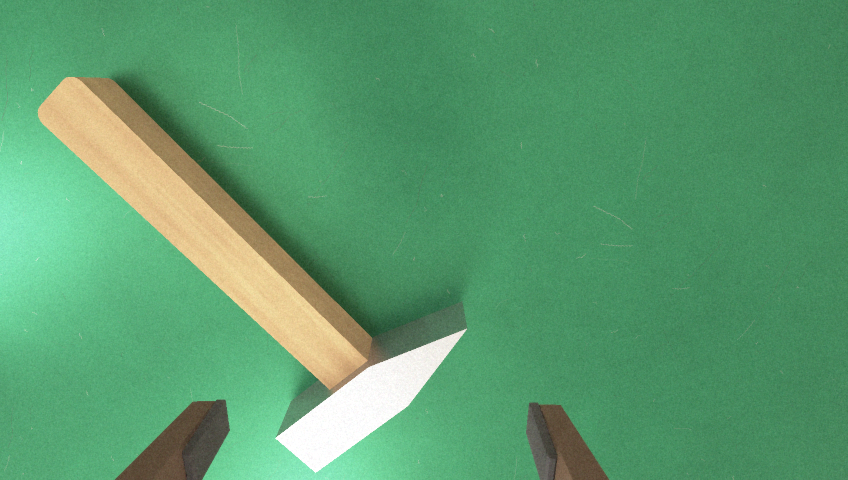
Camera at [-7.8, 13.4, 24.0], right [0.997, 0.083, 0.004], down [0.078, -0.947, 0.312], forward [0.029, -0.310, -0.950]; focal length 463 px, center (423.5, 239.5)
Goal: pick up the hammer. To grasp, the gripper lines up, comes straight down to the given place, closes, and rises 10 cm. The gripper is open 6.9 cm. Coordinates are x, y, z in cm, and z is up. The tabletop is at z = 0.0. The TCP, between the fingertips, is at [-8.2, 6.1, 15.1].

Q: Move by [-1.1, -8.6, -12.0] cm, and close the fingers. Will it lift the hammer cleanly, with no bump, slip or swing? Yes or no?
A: No
